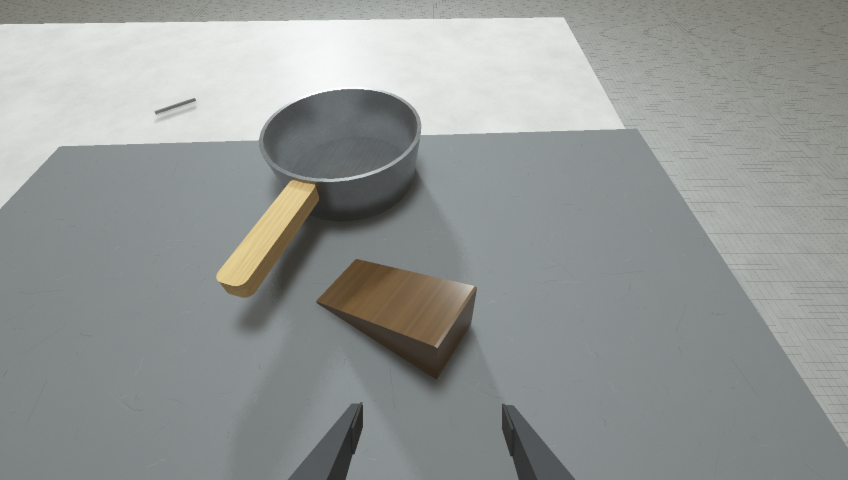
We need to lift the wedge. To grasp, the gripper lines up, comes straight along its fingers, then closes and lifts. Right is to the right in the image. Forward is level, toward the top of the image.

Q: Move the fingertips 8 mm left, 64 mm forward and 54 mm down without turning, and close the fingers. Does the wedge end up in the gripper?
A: No

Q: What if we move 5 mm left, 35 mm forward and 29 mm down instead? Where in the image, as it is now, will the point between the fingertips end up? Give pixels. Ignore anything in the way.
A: [422, 358]

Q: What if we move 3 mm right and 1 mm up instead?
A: [440, 414]

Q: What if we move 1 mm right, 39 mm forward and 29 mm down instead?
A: [432, 350]

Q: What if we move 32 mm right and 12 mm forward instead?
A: [508, 384]
